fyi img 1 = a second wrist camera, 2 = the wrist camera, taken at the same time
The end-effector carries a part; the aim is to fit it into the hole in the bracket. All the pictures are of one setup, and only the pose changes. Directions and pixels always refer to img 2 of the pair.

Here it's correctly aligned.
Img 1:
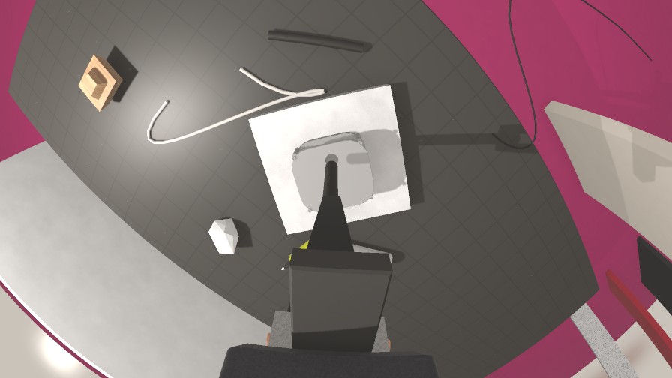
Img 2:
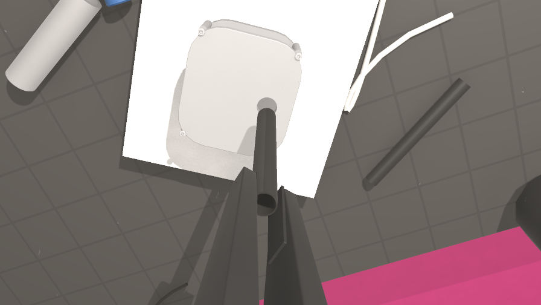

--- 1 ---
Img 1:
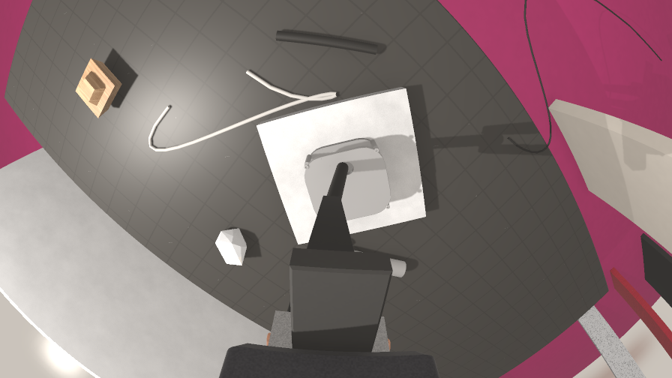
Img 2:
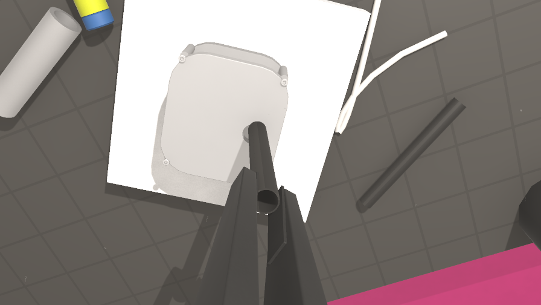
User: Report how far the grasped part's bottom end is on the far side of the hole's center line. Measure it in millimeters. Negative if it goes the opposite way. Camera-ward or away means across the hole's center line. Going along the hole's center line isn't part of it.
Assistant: -3.3

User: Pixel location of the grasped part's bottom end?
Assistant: (257, 130)

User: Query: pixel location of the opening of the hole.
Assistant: (252, 134)

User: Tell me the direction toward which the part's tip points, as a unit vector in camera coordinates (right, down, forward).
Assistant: [-0.06, -0.32, 0.95]

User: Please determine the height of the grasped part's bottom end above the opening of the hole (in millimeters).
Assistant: 0.8

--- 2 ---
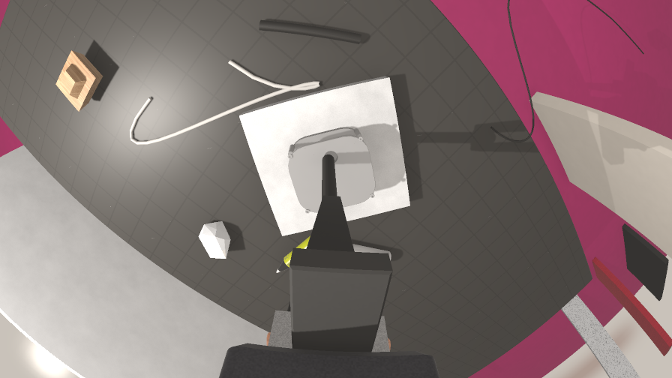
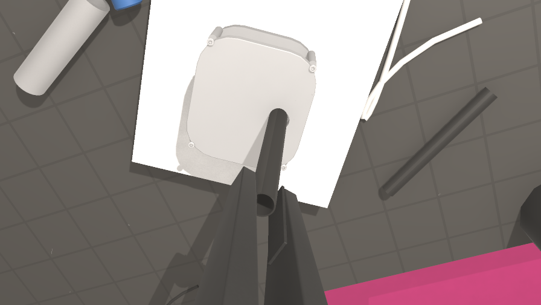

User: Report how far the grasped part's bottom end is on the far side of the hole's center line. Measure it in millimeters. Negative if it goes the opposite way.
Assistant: -2.8

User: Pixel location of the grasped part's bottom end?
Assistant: (278, 117)

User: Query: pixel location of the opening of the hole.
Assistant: (278, 119)

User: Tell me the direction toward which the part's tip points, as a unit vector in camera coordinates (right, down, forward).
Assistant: [0.08, -0.41, 0.91]

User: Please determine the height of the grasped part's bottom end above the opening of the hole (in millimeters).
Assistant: 2.4

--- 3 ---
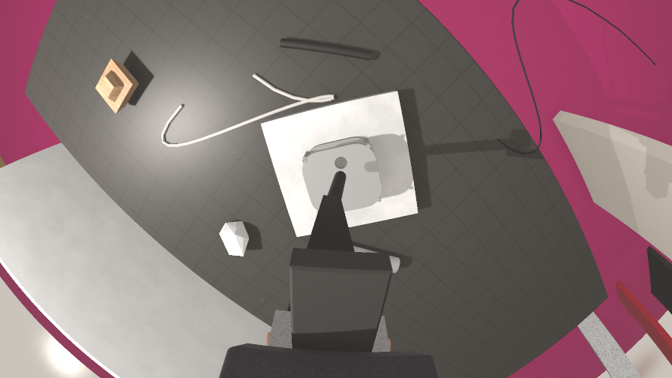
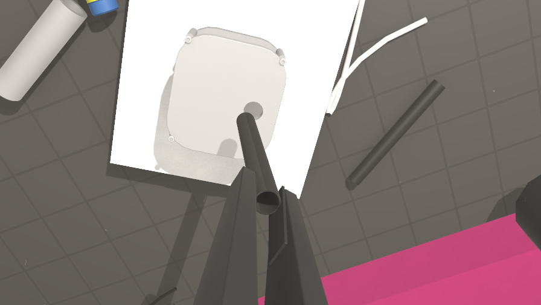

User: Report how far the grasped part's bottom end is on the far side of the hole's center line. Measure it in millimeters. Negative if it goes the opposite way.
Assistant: -2.5

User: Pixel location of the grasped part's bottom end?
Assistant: (245, 121)

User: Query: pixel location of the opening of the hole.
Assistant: (253, 111)

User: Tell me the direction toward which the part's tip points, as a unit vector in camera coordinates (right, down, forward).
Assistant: [-0.14, -0.37, 0.92]

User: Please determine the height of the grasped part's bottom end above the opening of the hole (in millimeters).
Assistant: 26.5

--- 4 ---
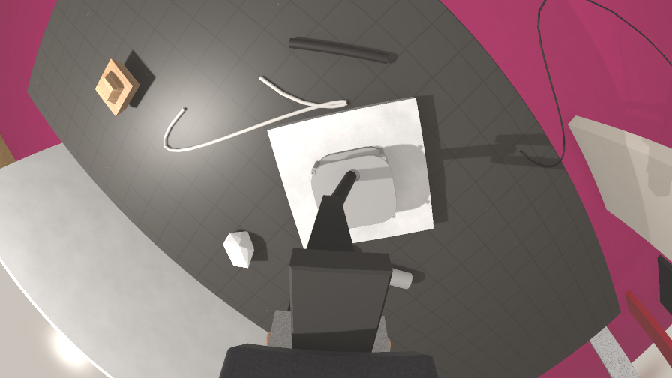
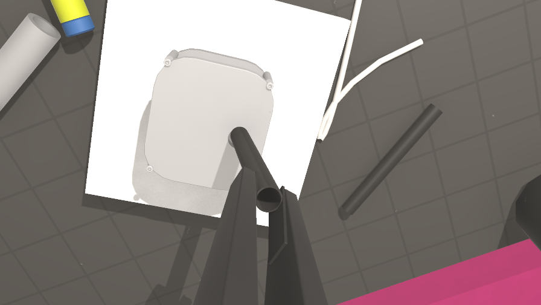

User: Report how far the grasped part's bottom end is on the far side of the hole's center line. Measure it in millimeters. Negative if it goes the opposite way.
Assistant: -2.4

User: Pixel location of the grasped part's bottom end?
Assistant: (239, 135)

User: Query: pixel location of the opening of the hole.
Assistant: (238, 138)

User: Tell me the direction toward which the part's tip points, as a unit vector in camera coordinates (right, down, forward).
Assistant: [-0.18, -0.28, 0.94]

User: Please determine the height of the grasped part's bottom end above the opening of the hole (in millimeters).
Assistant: 0.9
